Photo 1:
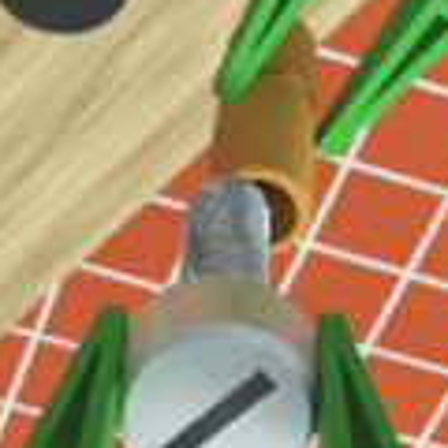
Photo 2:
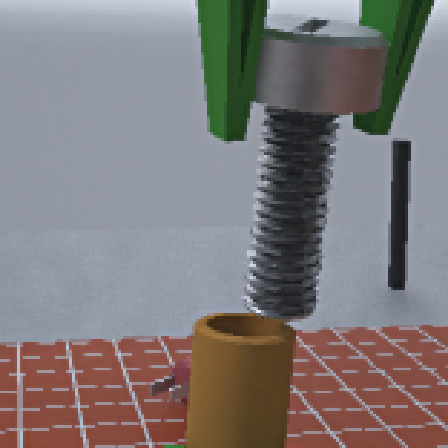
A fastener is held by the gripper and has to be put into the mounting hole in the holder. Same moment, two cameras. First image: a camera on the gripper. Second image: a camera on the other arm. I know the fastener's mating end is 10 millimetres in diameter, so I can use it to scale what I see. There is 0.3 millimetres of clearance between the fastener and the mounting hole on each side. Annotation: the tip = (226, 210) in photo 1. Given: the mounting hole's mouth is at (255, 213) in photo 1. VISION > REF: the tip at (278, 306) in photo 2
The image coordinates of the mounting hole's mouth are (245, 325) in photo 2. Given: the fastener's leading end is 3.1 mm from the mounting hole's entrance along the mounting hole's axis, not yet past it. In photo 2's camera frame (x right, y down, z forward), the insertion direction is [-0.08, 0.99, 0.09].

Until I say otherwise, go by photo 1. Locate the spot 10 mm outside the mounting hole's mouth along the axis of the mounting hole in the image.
(249, 268)

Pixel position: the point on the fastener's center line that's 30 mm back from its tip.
(219, 368)

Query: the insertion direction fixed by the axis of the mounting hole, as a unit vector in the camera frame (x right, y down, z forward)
[0.06, -0.41, 0.91]

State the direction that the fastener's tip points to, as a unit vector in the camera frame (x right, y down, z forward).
[-0.01, -0.28, 0.96]

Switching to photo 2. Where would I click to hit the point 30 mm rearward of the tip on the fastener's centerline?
(305, 83)

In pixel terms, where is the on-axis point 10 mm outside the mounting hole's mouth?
(251, 251)

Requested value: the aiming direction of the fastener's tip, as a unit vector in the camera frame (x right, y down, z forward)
[-0.11, 0.96, 0.24]

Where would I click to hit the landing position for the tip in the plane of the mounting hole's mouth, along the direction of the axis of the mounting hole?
(276, 329)

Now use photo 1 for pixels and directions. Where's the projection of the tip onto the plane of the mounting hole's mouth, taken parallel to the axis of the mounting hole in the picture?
(229, 194)

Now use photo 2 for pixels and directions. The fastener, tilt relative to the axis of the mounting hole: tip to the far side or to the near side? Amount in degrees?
far side, 9°

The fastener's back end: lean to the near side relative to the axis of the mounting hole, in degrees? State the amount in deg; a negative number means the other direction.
+9

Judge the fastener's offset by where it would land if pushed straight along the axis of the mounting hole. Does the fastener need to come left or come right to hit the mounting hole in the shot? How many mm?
Left, 4 mm

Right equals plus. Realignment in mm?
-4 mm

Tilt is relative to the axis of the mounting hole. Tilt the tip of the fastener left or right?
Right

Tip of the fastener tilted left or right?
Left

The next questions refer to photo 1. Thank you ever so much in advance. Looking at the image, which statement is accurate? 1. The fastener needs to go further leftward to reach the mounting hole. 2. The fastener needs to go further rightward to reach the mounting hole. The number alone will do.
2
